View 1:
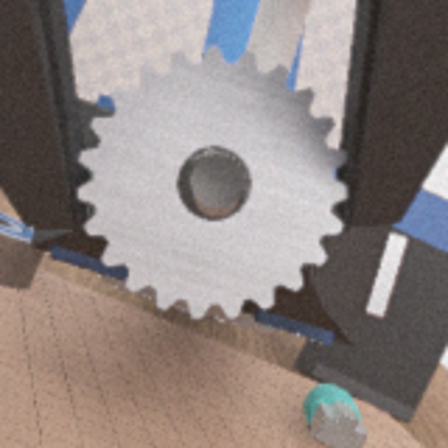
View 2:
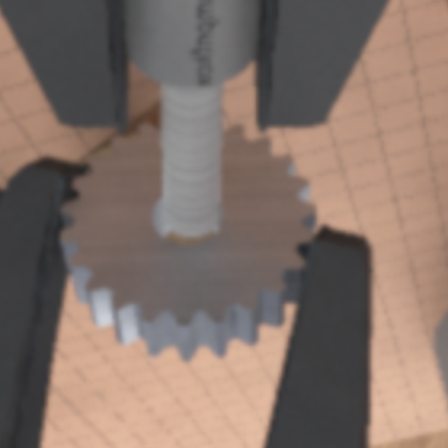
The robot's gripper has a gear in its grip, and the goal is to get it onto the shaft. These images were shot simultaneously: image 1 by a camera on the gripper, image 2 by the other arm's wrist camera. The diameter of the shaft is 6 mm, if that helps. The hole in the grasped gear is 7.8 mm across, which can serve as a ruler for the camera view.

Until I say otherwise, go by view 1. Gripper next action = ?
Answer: Tilt the gear's tail end 2.6° up in the image, pivoting on its leading end. Then slide it straight on.
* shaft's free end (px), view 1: (217,181)
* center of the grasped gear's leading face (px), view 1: (211,185)
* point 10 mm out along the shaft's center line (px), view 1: (217,173)
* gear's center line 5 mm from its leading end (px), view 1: (213,184)
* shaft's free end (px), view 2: (192,215)
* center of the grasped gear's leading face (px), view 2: (188,215)
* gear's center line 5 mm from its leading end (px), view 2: (190,240)
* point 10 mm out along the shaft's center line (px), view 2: (192,267)
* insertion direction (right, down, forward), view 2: [0.00, -0.60, -0.80]
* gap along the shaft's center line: 0.9 mm
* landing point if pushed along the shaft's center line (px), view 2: (188,209)
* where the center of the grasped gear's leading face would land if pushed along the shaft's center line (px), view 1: (211,186)

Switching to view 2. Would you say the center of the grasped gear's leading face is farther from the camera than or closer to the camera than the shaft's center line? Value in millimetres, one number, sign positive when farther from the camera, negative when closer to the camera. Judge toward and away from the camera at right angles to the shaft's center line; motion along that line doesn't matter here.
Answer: 0.7

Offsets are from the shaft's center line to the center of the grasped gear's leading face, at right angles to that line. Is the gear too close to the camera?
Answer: No.
